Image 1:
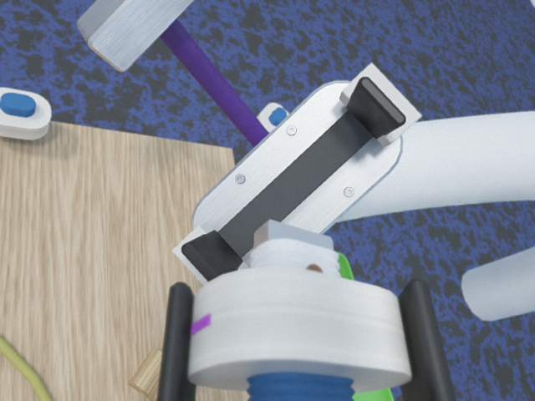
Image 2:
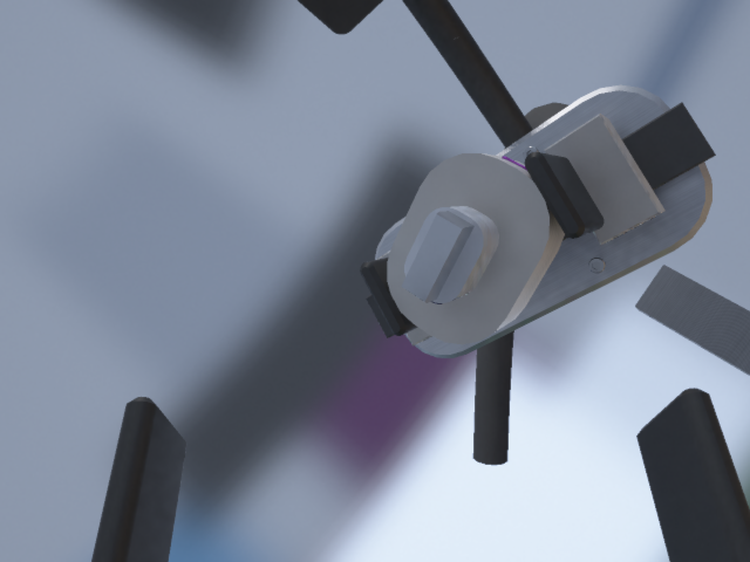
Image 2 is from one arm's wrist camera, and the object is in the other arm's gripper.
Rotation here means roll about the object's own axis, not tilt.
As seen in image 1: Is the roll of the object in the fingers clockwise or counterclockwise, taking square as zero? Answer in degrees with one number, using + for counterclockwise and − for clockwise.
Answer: -31

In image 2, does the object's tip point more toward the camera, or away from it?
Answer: Toward

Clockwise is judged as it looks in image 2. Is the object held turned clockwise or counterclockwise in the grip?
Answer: Counterclockwise

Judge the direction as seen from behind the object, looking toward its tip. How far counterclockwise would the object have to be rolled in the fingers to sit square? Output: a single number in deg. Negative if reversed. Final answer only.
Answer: 31

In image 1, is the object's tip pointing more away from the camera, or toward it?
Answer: Away
